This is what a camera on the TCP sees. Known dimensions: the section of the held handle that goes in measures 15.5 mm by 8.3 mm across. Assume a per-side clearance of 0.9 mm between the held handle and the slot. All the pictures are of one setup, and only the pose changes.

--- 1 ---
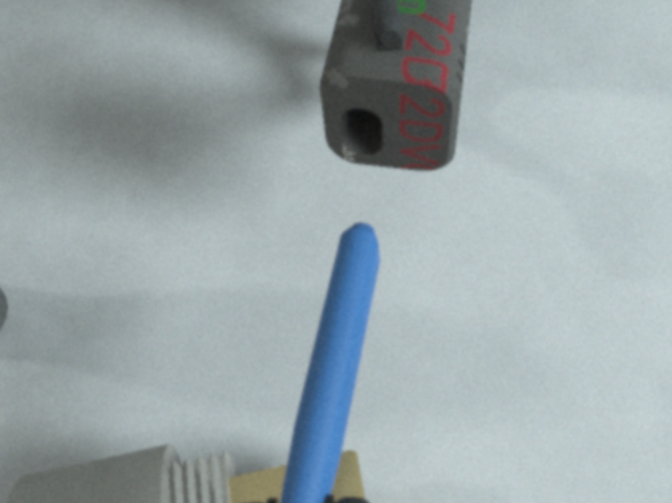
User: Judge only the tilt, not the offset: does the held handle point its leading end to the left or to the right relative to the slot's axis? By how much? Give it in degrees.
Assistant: 2 degrees right

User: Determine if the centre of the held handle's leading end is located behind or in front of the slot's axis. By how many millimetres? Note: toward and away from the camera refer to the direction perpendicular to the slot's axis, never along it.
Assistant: 2 mm behind

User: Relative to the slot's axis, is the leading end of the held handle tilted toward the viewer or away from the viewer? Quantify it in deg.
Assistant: 2 degrees away

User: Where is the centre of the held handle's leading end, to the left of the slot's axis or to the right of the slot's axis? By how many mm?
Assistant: 5 mm right

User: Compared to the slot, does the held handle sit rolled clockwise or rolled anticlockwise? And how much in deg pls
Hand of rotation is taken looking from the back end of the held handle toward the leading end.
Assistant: 3 degrees anticlockwise

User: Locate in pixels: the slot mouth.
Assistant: (362, 132)

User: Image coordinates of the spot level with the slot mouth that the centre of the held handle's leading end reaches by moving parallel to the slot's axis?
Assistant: (381, 141)

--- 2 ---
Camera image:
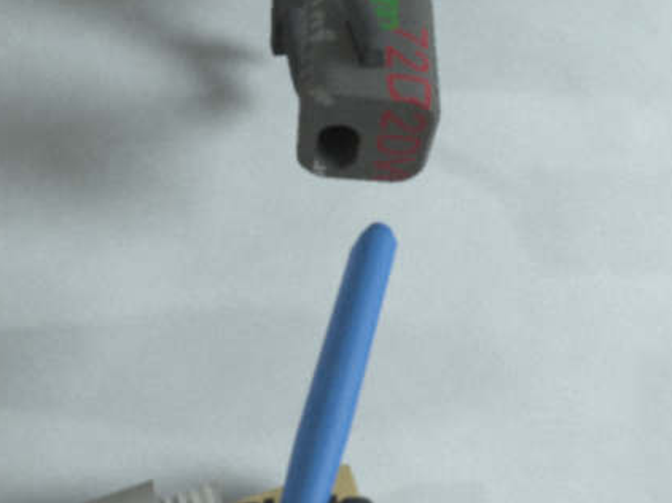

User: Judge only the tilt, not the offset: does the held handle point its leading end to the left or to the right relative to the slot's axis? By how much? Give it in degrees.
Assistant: 14 degrees right

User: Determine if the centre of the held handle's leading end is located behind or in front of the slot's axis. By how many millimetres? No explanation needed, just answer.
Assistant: 2 mm in front

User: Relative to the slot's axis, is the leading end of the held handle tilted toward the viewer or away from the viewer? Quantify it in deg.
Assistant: 1 degree away

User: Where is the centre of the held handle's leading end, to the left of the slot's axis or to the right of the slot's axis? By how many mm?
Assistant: 9 mm right

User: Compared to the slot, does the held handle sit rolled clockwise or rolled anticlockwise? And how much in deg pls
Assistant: 11 degrees clockwise

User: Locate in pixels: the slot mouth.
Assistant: (337, 147)

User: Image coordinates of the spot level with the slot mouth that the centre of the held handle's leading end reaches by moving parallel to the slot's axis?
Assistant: (376, 143)

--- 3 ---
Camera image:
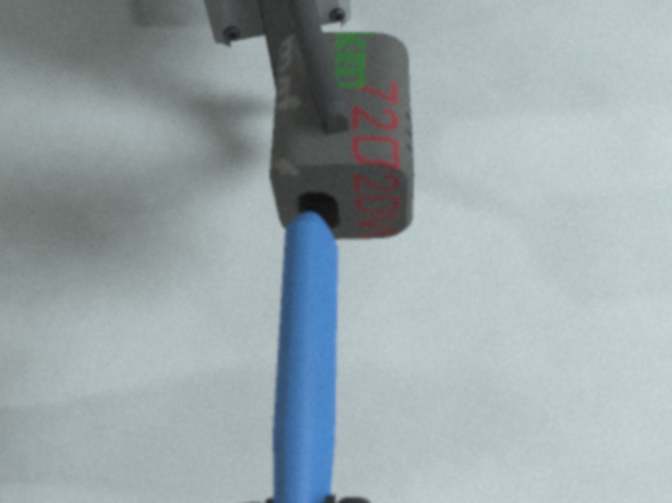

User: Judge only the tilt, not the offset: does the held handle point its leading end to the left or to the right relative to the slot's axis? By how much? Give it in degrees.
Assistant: 0 degrees

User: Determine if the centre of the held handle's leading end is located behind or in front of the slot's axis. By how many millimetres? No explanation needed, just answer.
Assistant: 10 mm in front

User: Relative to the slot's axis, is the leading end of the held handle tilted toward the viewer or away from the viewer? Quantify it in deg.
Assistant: 0 degrees

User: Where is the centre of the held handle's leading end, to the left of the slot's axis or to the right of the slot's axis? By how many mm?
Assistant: 1 mm left

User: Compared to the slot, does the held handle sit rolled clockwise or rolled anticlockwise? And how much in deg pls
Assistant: 19 degrees anticlockwise

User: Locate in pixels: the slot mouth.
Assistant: (317, 212)

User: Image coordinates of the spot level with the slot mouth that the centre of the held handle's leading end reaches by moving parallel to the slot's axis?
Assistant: (314, 188)

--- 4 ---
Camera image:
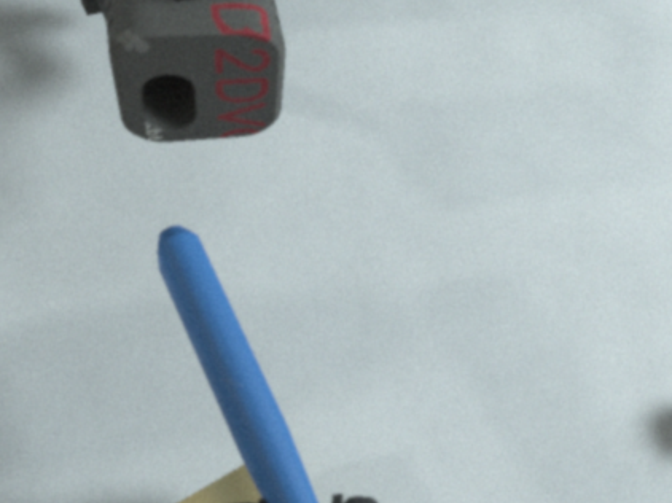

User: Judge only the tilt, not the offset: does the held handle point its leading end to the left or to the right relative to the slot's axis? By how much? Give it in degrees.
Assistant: 14 degrees left

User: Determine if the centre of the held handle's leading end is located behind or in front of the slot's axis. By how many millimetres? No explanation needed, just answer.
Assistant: 16 mm behind

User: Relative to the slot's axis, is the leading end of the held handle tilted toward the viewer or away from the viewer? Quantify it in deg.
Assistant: 1 degree toward

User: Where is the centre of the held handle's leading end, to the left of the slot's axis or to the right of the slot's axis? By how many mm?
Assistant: 3 mm left

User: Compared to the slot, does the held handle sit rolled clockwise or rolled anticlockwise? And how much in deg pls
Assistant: 2 degrees clockwise

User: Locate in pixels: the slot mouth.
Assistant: (169, 103)

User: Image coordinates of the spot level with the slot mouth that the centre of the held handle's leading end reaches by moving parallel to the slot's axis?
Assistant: (161, 151)

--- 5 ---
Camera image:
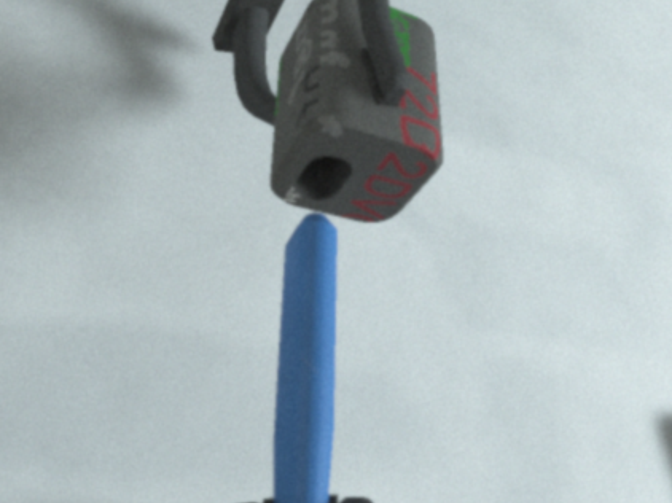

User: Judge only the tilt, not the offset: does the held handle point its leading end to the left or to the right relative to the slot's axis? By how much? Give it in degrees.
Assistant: 0 degrees

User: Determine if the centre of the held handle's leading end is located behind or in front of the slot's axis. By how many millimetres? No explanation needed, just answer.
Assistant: 4 mm behind

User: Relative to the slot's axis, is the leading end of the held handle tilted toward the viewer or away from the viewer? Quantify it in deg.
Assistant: 0 degrees

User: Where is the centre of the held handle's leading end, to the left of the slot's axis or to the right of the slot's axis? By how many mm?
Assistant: 2 mm left

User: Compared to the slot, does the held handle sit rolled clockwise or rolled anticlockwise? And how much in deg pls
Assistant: 1 degree clockwise

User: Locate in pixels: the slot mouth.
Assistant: (322, 179)

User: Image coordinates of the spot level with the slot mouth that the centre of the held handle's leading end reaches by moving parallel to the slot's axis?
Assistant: (312, 190)

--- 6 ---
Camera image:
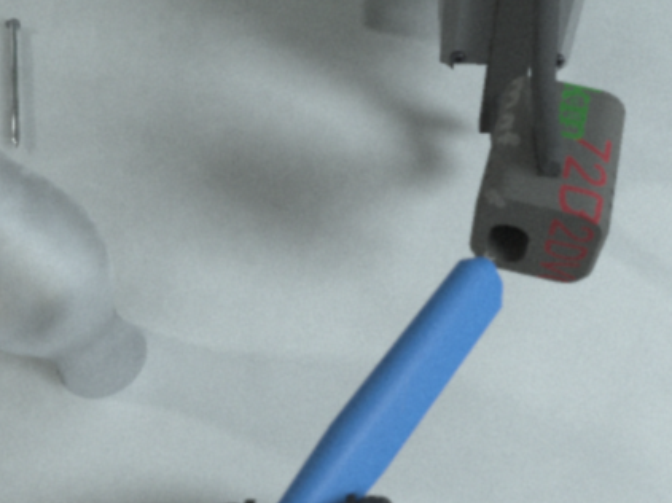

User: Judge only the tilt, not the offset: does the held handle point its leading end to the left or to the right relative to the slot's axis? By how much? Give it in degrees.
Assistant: 20 degrees right

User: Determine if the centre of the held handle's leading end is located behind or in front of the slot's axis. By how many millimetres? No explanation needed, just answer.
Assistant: 17 mm in front

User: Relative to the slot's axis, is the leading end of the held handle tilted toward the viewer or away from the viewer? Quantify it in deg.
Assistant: 1 degree away

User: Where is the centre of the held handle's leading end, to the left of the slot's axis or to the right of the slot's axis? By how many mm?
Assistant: 2 mm left

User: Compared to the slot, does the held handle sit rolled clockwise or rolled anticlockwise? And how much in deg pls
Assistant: 32 degrees anticlockwise

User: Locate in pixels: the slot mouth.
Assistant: (507, 244)

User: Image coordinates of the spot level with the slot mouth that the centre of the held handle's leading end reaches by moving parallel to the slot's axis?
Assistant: (506, 203)

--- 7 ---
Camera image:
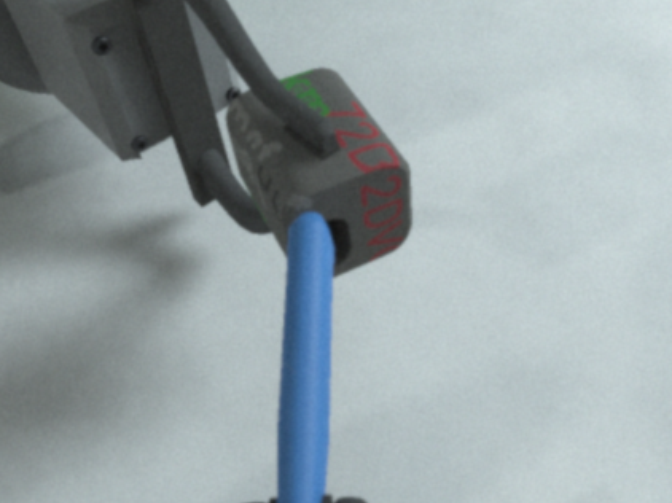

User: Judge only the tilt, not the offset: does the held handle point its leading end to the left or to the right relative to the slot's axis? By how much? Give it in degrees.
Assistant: 28 degrees right

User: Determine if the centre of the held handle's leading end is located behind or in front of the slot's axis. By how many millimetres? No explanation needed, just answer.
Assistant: 15 mm in front

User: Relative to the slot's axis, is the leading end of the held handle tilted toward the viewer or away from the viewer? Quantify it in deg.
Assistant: 3 degrees toward

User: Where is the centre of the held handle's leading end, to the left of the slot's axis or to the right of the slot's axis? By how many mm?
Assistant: 1 mm left

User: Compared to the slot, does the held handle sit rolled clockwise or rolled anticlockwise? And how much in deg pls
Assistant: 4 degrees anticlockwise

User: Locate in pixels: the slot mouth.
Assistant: (331, 244)

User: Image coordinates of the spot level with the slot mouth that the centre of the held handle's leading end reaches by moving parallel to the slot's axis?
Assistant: (304, 211)

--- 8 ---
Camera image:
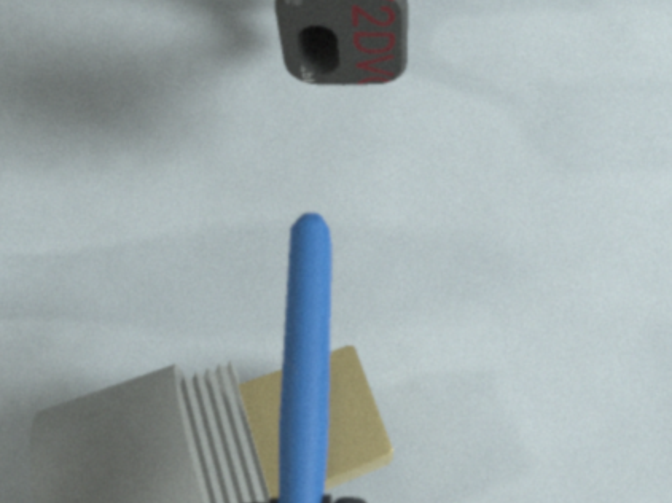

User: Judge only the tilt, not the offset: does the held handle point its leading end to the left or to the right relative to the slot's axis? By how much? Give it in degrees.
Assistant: 0 degrees

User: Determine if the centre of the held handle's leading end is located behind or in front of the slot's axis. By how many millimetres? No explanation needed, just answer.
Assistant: 0 mm

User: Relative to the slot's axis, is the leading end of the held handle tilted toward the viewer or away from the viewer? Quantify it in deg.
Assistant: 0 degrees

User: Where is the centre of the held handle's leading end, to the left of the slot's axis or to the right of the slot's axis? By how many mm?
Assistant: 0 mm

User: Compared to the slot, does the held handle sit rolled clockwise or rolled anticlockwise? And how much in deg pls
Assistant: 0 degrees

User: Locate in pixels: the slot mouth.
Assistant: (318, 50)

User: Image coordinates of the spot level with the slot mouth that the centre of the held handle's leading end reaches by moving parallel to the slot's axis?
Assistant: (318, 50)
